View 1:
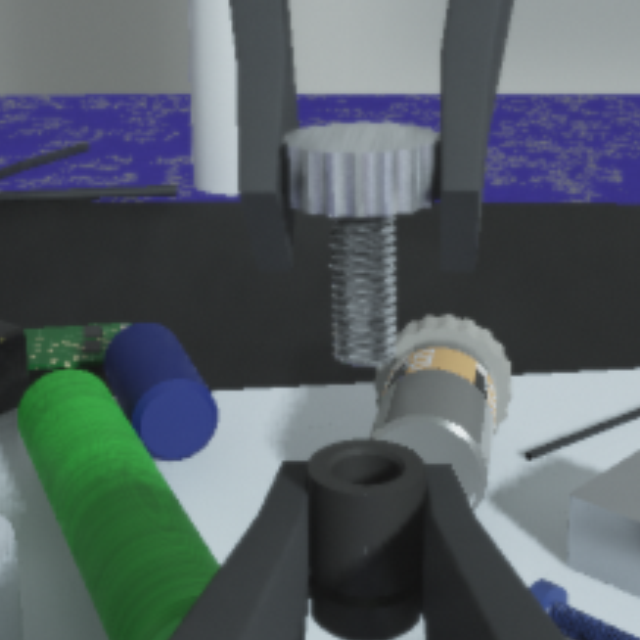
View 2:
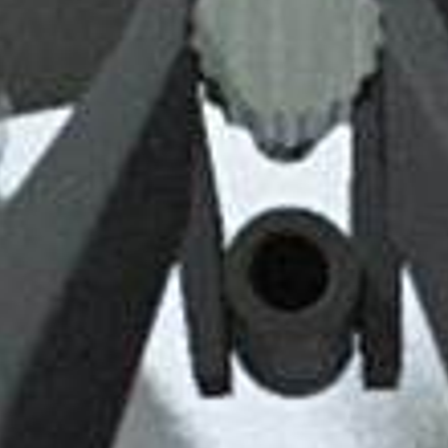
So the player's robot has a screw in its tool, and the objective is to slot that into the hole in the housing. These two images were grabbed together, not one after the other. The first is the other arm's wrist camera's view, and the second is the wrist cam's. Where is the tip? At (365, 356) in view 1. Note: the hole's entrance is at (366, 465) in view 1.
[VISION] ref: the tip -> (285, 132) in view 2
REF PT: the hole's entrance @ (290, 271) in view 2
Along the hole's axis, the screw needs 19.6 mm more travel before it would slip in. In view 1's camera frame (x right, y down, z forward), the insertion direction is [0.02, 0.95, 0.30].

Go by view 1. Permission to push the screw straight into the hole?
No. Tilt the screw's rear end 2.3° nearer to the camera, pivoting on its tip. Move the screw 8.4 mm further from the camera. Then guide it straight in.
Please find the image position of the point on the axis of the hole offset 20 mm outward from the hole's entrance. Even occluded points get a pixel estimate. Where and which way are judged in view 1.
(366, 328)
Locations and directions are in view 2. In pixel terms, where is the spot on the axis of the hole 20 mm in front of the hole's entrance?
(288, 204)
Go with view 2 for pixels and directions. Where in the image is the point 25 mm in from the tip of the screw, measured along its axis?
(286, 36)
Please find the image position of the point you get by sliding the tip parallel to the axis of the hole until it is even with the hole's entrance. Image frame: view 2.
(287, 201)
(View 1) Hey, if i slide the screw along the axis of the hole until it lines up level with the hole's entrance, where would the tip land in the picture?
(364, 496)
